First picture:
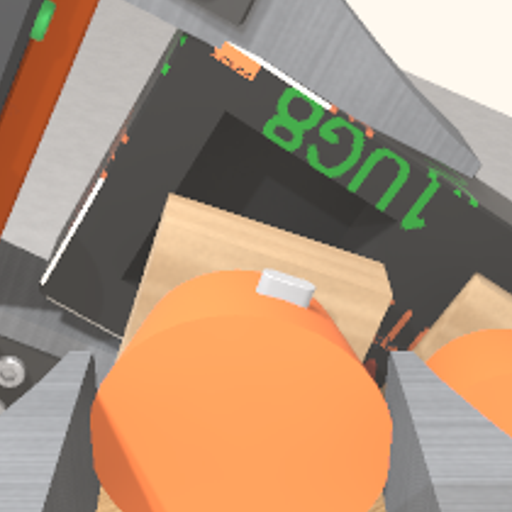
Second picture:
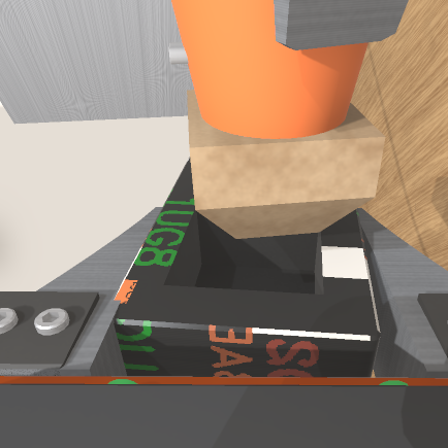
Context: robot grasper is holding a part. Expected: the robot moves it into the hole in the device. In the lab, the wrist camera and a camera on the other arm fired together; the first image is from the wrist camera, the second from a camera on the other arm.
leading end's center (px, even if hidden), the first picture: (240, 293)
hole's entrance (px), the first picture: (256, 250)
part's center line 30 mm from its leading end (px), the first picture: (241, 403)
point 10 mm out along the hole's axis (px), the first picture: (257, 279)
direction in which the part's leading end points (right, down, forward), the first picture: [0.01, -0.54, 0.84]
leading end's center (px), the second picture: (271, 214)
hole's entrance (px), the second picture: (250, 244)
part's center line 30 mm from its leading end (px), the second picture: (274, 43)
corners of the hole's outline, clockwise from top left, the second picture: (196, 205), (320, 211), (323, 294), (163, 285)
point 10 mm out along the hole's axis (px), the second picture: (250, 200)
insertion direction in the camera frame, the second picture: [0.00, 0.82, 0.58]
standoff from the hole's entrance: 7.3 mm
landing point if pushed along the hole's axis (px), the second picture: (270, 245)
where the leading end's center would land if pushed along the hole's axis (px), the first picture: (240, 272)

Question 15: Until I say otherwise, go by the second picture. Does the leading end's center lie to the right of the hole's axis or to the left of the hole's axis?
right

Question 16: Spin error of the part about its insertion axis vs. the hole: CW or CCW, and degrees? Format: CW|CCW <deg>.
CCW 13.4

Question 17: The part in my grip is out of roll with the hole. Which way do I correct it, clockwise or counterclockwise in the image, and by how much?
Clockwise, by 13.4°.

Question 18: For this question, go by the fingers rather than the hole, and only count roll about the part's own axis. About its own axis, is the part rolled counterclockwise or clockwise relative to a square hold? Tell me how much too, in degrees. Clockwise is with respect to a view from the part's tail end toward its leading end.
clockwise, 19.1°

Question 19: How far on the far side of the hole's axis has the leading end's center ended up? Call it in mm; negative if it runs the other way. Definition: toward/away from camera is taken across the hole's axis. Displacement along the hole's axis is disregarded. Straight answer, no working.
-0.5

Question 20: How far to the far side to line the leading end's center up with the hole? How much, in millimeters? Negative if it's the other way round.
0.5

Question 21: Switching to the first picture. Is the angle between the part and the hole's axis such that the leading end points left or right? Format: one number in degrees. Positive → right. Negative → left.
0.0

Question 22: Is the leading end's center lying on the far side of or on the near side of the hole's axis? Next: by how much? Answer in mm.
far side, 3.2 mm

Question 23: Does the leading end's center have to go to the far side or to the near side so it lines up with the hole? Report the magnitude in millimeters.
near side, 3.2 mm
